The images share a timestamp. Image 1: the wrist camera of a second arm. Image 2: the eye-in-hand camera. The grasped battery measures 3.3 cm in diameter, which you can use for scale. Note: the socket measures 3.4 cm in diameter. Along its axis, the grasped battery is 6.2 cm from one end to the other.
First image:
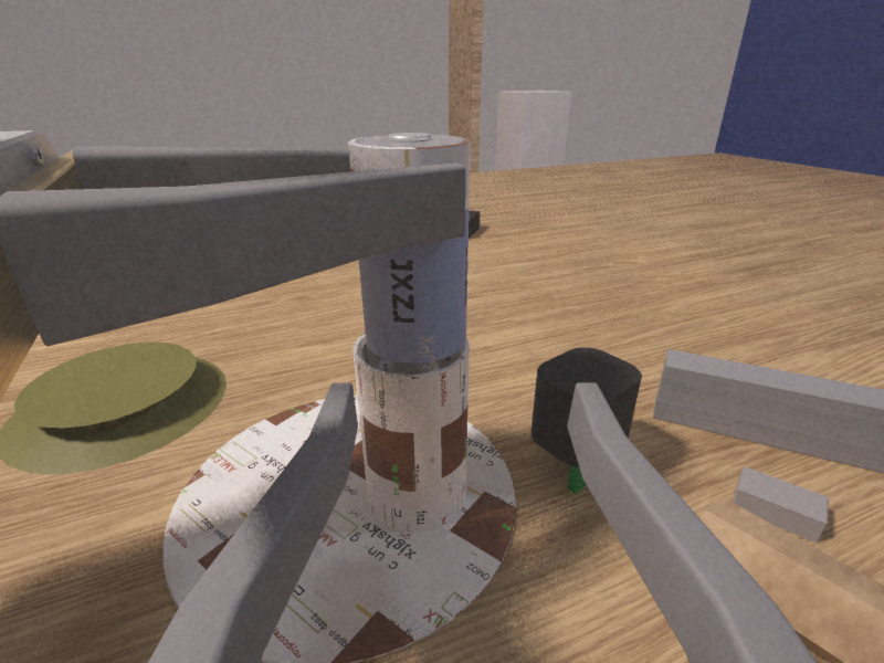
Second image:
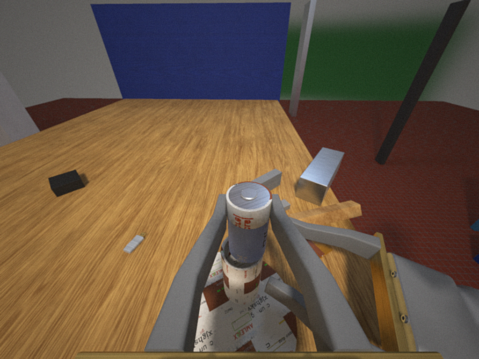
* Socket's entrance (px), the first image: (411, 345)
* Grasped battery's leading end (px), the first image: (416, 338)
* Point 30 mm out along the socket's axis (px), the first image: (408, 261)
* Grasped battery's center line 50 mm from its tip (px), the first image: (411, 181)
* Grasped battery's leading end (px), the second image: (247, 245)
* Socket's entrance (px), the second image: (242, 249)
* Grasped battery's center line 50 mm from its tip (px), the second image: (248, 205)
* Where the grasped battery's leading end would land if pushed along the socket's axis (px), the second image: (246, 249)
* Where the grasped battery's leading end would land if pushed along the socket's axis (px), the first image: (416, 351)
